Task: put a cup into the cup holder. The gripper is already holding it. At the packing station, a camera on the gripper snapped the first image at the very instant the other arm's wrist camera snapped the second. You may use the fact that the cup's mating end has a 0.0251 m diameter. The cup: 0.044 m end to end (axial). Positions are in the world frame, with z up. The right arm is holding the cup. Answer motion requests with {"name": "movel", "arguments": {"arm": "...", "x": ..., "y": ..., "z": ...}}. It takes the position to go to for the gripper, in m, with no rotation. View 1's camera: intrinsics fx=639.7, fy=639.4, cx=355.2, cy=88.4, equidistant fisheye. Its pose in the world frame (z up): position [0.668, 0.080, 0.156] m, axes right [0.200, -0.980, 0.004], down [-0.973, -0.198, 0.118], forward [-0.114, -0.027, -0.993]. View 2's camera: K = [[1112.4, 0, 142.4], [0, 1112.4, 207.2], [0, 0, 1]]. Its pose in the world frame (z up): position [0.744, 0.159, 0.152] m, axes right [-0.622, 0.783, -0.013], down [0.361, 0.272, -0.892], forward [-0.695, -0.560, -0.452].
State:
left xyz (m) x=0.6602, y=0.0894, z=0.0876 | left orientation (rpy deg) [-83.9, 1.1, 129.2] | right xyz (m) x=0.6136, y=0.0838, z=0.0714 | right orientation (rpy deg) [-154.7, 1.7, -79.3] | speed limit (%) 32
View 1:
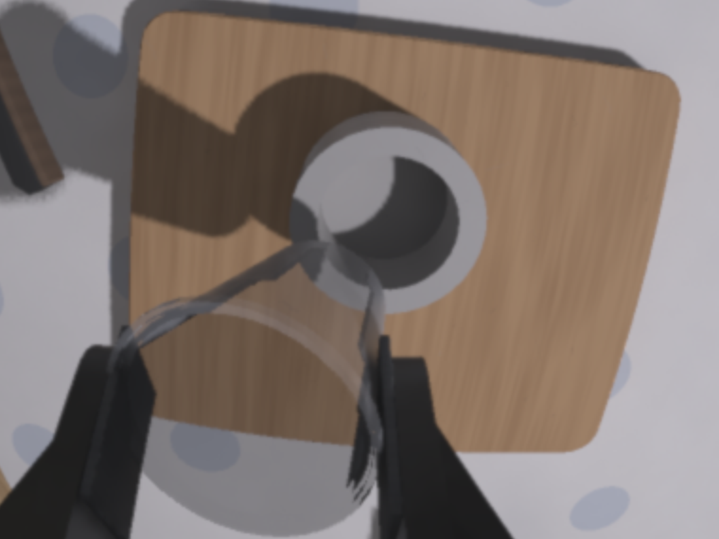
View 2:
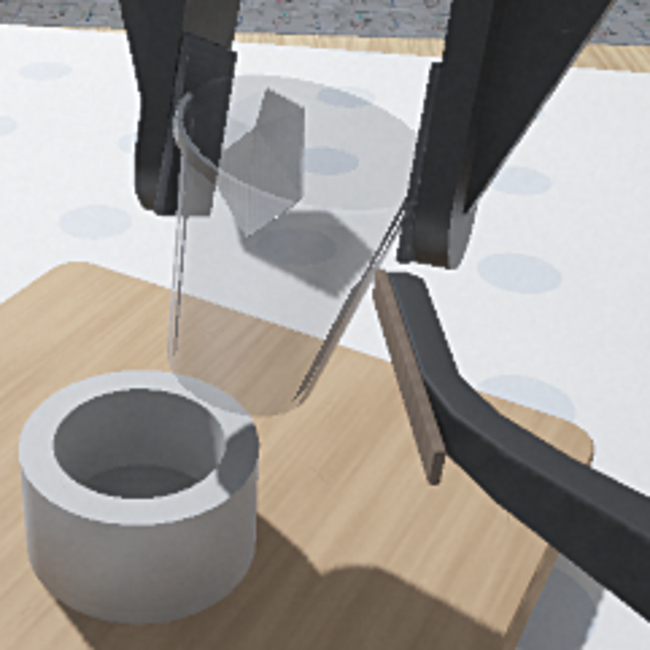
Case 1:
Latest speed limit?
32%
